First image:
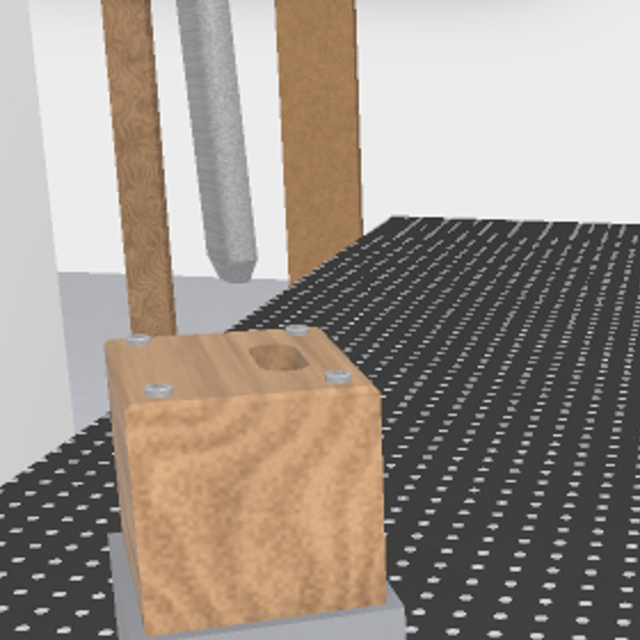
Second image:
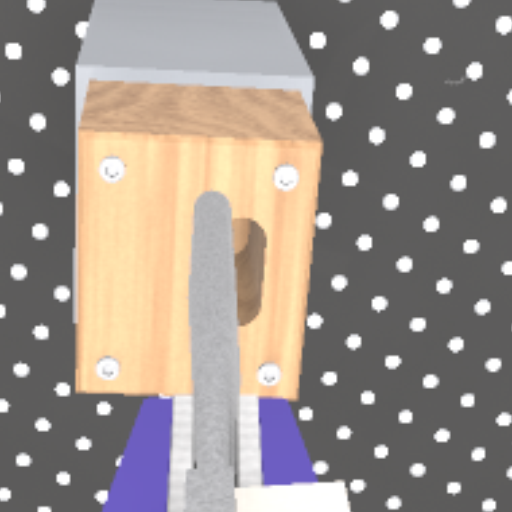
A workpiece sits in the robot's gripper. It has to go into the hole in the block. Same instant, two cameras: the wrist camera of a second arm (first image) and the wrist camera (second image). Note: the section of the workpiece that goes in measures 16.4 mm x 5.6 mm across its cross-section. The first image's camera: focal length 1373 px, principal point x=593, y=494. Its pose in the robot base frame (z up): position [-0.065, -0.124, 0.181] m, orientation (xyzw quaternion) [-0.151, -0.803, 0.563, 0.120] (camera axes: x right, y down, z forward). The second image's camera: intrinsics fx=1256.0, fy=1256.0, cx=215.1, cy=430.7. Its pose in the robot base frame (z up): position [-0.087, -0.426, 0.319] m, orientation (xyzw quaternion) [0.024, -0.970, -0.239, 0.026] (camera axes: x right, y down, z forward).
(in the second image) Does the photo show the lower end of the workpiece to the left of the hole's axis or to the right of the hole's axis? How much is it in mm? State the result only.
3.0 mm left
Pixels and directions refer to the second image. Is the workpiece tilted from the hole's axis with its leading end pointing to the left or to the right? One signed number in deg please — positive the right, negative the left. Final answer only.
2
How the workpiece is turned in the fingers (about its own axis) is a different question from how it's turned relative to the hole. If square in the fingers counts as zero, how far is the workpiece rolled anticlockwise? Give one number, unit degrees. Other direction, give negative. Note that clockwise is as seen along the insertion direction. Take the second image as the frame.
4
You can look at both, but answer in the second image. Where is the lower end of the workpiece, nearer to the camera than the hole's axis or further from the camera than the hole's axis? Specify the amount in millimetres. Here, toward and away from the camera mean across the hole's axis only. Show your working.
The second image: leading end at x=214, y=237, hole at x=239, y=273
The first image: leading end at x=234, y=280, hole at x=278, y=357
Let g be the gap along the axis, d the offset away from the second image's camera, and s the offset to the right in the second image
s ≈ -3.0 mm
In the second image it looks -6.0 mm out along the axis: 0.36 g + 0.93 d + 0.02 s = -6.0
In the first image it looks 13.4 mm out along the axis: 0.97 g - 0.22 d + 0.08 s = 13.4
Solving: g = 11.6 mm, d = -10.9 mm
So: 10.9 mm nearer
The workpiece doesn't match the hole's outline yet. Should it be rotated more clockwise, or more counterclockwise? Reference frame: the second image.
It should be rotated more clockwise.
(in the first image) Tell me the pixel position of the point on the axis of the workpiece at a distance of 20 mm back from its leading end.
x=220, y=160
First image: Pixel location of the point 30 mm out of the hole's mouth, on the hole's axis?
x=268, y=176
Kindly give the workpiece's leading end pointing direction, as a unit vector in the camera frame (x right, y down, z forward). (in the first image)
[0.04, 0.95, 0.29]
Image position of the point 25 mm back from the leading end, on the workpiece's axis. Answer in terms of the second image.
x=214, y=286
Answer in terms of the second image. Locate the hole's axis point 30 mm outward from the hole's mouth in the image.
x=250, y=346
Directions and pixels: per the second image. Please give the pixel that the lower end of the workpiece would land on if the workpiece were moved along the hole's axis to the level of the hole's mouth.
x=212, y=214
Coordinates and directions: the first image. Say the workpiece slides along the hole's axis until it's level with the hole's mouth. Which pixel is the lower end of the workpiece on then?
x=239, y=345
